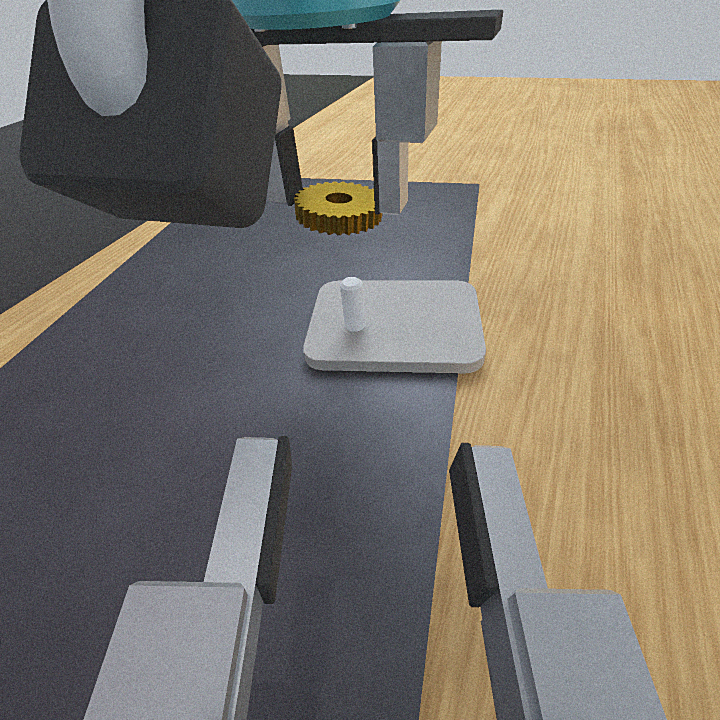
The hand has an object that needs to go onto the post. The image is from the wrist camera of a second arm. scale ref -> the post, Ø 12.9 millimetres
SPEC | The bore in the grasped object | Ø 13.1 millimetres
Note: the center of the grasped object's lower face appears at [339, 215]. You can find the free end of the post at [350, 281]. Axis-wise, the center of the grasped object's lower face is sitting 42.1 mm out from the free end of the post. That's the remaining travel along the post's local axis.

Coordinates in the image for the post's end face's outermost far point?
[350, 276]
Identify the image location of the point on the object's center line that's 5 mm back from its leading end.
[338, 205]
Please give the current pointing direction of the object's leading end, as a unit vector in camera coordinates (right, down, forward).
[-0.04, 0.74, 0.67]
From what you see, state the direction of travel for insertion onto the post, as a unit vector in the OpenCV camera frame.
[0.06, 0.72, 0.69]
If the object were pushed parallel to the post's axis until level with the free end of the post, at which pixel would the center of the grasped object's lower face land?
[346, 286]
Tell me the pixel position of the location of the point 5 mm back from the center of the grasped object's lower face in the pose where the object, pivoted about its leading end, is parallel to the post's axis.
[337, 205]
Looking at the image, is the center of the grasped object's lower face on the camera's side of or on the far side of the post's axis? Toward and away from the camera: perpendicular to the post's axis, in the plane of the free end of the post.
camera's side
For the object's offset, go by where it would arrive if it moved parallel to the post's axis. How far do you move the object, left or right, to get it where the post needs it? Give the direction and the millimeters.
2.6 mm right
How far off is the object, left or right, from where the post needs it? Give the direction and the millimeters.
2.6 mm left
